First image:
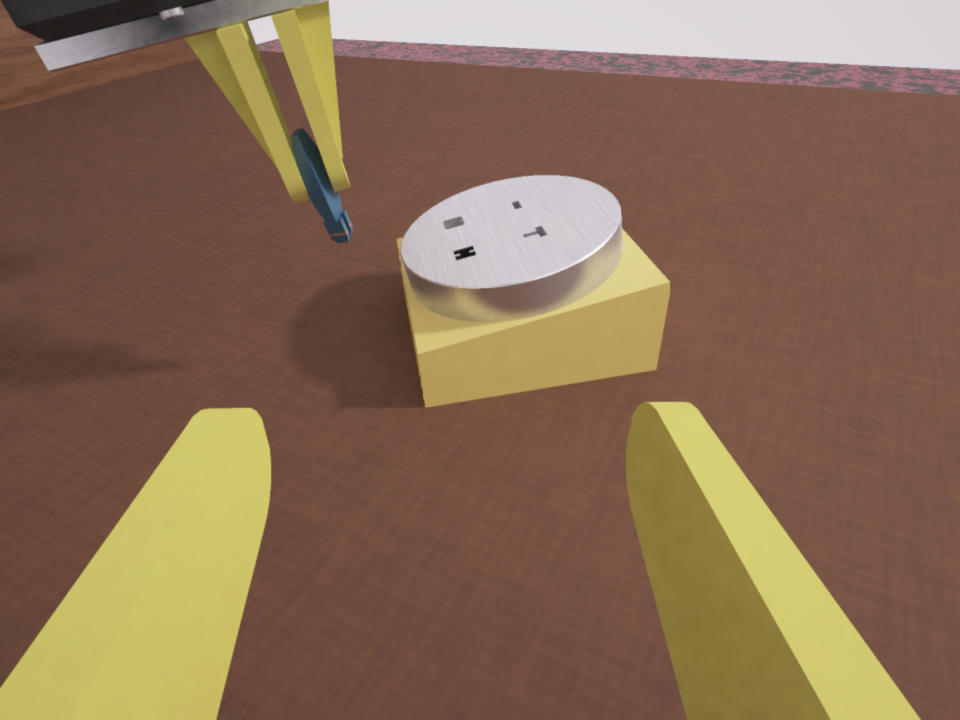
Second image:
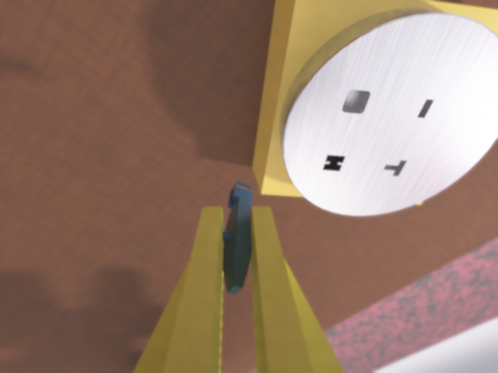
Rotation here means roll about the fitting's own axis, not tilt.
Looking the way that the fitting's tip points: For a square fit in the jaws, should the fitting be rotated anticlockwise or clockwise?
Anticlockwise
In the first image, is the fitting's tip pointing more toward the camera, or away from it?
Away
